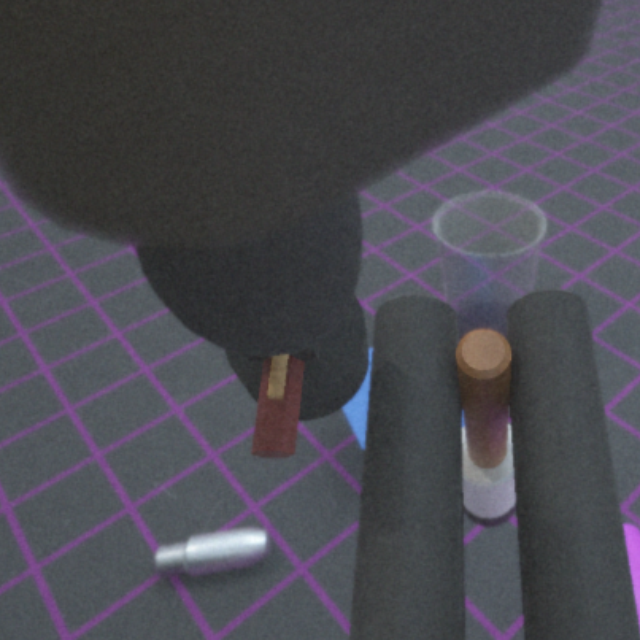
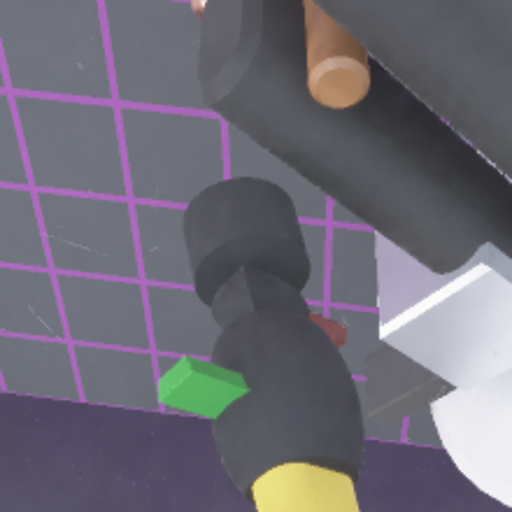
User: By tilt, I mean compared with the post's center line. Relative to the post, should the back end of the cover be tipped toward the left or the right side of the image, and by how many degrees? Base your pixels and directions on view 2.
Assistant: Toward the left side, 10 degrees

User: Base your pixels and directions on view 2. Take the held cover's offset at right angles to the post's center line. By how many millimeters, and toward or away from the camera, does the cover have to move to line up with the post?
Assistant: 17.1 mm toward the camera.

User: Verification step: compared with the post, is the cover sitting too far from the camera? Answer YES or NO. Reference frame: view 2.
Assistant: YES

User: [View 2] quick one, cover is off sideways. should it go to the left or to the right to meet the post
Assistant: to the right

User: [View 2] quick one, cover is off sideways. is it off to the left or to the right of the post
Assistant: to the left
